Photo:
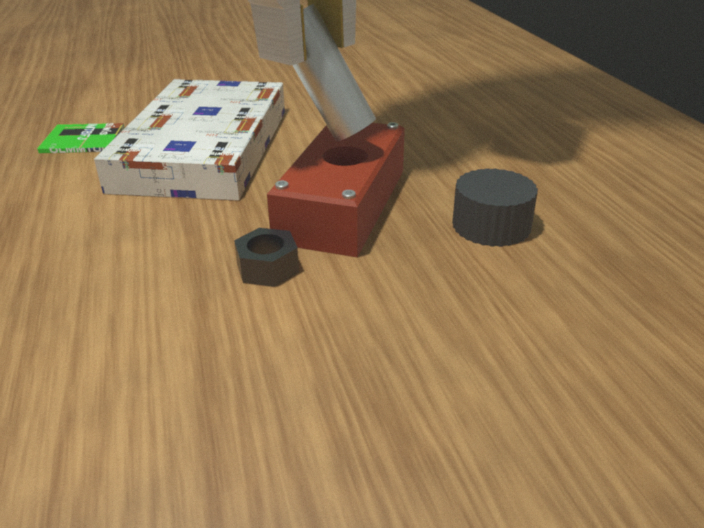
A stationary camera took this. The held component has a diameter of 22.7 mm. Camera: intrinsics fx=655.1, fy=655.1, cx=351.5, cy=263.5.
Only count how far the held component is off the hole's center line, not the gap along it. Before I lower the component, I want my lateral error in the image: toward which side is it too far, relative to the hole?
The right.

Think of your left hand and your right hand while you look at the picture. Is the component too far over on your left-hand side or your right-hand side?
It's too far over on the right-hand side.

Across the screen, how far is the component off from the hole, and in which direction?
5.3 mm to the right

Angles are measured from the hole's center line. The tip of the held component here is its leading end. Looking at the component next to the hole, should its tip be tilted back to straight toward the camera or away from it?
Its tip should be tilted back away from the camera.

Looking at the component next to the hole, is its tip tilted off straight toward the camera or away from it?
Its tip is tilted off toward the camera.

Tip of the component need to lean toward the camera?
No

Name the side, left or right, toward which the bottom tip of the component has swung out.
right

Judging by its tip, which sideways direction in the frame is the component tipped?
Right

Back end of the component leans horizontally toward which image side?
Left
